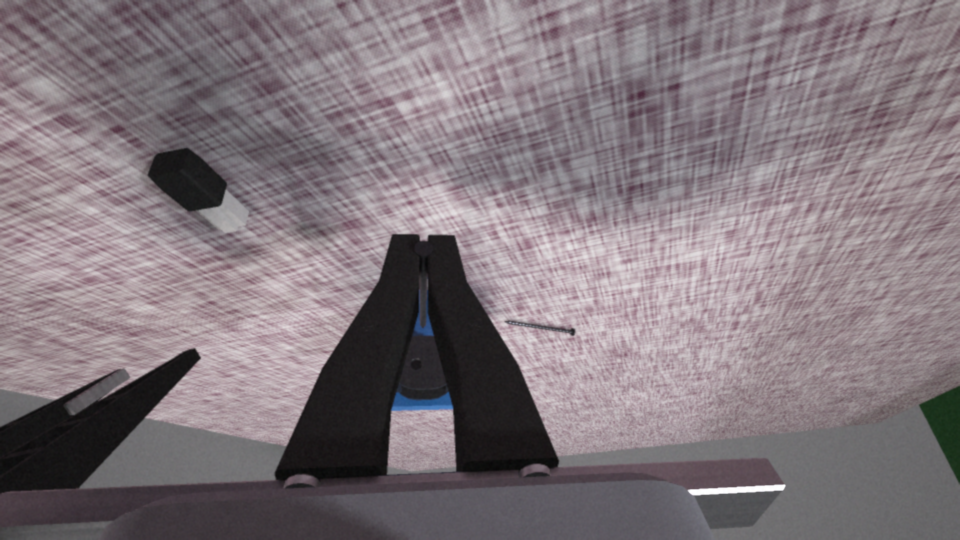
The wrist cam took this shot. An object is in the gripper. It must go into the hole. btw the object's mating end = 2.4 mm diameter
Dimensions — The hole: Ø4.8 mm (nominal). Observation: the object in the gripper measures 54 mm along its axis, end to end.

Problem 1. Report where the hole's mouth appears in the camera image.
(416, 364)
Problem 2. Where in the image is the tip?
(422, 327)
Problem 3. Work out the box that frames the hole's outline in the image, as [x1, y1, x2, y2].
[410, 359, 421, 369]
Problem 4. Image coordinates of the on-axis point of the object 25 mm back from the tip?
(423, 296)
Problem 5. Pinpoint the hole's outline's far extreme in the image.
(416, 359)
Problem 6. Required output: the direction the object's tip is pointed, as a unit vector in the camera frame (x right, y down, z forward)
[-0.11, 0.52, 0.85]
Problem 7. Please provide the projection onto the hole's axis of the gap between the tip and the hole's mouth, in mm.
42.9
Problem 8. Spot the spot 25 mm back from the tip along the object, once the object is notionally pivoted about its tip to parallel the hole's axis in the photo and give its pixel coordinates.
(423, 298)
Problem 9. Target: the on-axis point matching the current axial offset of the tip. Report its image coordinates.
(416, 327)
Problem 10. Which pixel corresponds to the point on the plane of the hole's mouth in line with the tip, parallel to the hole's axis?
(421, 364)
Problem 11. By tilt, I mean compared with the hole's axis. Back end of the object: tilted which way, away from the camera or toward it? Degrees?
Away from the camera, 2°
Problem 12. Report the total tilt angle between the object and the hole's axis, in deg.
2
